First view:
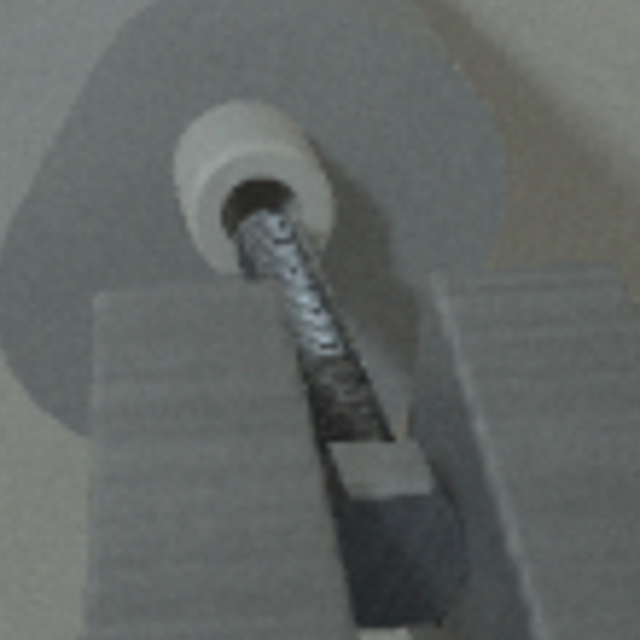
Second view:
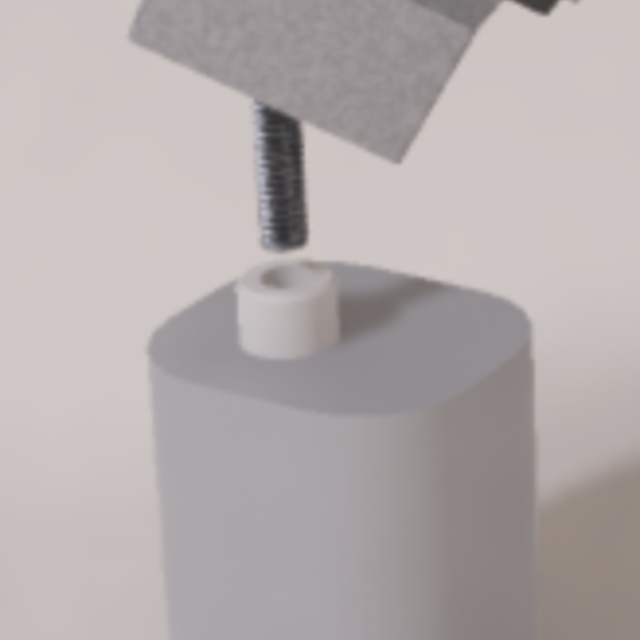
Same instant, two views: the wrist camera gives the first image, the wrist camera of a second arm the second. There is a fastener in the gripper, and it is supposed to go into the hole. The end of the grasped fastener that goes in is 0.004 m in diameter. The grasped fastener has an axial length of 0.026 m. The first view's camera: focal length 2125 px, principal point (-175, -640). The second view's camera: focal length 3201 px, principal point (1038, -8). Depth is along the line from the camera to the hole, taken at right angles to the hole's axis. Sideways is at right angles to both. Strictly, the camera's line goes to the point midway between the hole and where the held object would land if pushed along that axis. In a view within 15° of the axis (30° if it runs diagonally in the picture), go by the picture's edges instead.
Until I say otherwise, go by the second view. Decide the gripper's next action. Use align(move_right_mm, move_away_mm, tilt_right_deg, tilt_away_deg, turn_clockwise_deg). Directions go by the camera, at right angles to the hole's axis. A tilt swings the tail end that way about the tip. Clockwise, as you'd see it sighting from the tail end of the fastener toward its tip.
align(0.0, 0.1, 0, 0, 0)
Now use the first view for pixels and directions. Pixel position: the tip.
(271, 242)
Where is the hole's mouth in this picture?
(262, 215)
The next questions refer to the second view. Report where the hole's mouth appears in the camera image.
(286, 276)
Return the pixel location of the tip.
(284, 243)
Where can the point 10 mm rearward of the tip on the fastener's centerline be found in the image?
(278, 128)
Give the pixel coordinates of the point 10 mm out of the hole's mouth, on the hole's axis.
(280, 162)
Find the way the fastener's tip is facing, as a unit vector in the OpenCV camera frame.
[-0.03, 0.94, 0.34]
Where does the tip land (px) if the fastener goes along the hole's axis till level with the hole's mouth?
(286, 277)
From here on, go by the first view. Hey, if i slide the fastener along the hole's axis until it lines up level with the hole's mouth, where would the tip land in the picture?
(261, 216)
